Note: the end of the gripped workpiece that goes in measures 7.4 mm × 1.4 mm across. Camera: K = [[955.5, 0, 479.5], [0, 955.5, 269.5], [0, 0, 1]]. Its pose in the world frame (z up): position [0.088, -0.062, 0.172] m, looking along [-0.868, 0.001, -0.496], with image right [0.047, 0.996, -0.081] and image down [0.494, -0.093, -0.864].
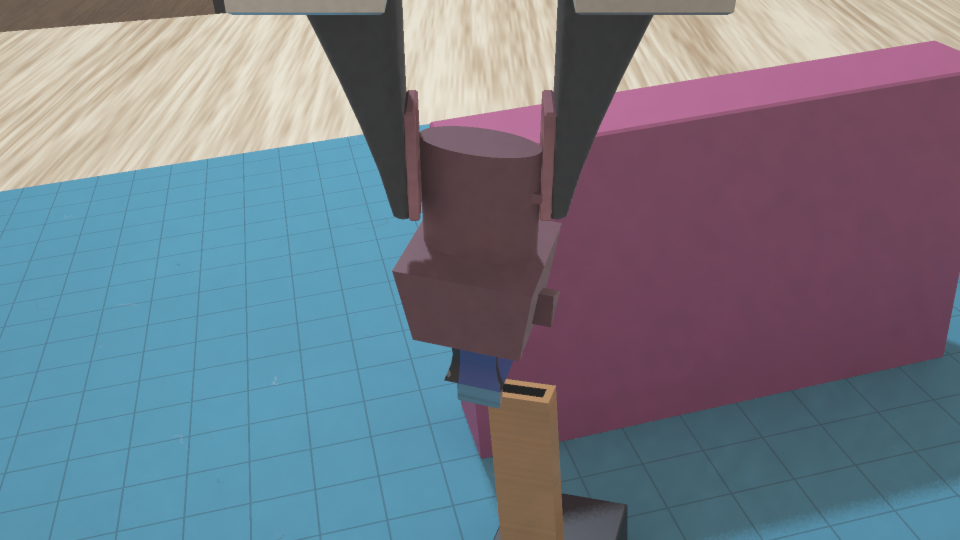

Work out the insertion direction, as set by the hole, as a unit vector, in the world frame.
[0.00, 0.00, -1.00]
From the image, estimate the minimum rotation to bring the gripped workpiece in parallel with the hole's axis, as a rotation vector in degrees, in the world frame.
[4, -8, 0]
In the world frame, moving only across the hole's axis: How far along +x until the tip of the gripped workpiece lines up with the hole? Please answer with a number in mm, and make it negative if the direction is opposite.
-5
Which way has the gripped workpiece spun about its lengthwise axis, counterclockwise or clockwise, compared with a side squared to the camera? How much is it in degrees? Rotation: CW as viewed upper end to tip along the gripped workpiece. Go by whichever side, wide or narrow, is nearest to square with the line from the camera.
17 deg clockwise
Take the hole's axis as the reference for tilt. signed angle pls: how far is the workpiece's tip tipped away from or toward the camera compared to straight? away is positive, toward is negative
+8°
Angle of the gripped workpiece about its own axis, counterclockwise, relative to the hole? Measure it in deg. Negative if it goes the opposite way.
2
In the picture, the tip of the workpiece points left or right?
left
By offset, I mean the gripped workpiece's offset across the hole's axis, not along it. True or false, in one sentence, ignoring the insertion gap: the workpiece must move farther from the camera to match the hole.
True, it must move farther from the camera.
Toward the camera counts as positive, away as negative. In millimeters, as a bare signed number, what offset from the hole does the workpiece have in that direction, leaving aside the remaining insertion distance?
5
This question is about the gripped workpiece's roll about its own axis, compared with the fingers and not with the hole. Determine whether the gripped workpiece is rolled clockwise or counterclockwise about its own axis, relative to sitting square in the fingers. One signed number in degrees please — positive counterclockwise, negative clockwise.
-17
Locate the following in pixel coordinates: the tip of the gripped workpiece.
(479, 401)
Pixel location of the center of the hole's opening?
(521, 390)
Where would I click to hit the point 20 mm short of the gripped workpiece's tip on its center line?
(479, 310)
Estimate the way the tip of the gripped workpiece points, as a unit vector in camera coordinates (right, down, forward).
[0.00, 0.79, 0.62]
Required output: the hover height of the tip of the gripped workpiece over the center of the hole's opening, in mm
2
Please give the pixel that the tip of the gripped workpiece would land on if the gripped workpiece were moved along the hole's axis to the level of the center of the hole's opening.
(480, 412)
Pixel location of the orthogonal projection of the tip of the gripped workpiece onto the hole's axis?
(520, 379)
